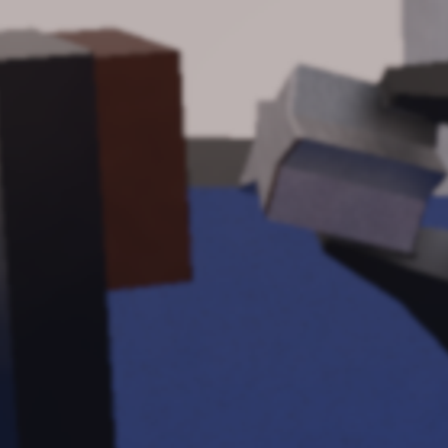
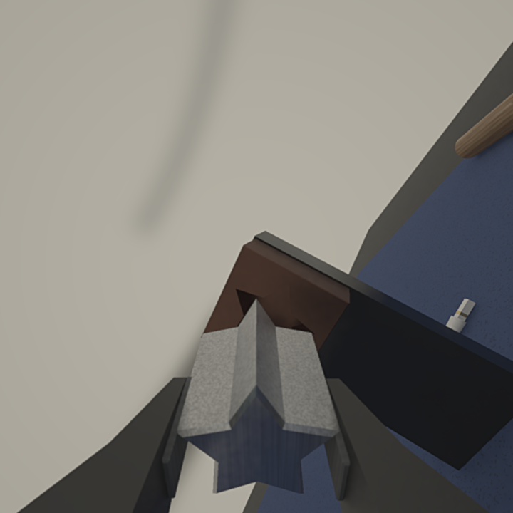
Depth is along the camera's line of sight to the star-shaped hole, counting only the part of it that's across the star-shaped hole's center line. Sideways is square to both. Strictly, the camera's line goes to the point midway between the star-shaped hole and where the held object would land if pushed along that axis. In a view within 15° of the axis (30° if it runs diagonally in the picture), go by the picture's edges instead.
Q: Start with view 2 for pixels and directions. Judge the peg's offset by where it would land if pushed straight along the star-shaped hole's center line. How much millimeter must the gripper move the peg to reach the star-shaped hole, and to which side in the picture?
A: 1.3 mm to the left

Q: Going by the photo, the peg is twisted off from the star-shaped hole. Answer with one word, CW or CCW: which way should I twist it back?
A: CW

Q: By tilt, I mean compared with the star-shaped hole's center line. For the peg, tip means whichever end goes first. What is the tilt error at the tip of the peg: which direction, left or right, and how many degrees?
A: Left, 18.3°

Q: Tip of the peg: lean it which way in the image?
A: Right

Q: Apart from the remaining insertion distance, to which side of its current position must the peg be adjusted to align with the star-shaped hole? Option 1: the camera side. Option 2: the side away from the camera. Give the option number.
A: 2

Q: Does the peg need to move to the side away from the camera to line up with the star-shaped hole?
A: Yes

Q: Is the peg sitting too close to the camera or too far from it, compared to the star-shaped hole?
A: Too close
